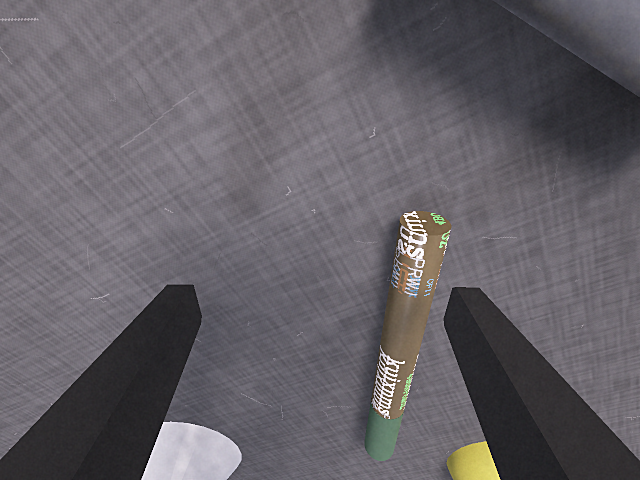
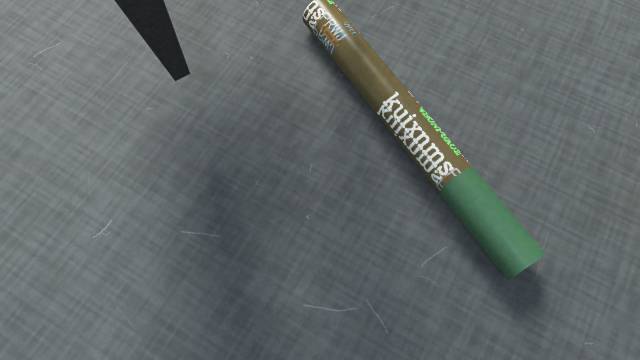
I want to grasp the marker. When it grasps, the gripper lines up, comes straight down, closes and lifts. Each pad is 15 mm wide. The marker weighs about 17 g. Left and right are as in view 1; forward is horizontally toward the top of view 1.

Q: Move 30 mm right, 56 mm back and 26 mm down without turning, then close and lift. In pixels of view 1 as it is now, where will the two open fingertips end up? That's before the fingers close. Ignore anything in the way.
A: [311, 355] and [471, 357]

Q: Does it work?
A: Yes.
